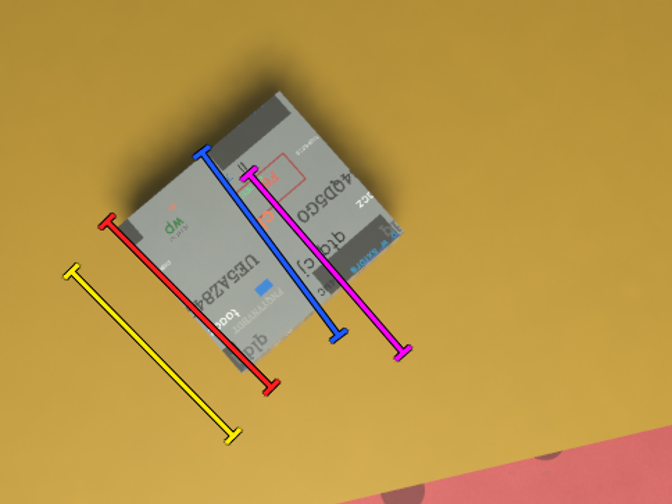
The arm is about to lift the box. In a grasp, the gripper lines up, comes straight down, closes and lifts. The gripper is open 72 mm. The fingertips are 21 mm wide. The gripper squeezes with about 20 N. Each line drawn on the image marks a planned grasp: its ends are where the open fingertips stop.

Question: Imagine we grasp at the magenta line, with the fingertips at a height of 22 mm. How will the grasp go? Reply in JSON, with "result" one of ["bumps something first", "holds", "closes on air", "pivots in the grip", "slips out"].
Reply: {"result": "bumps something first"}
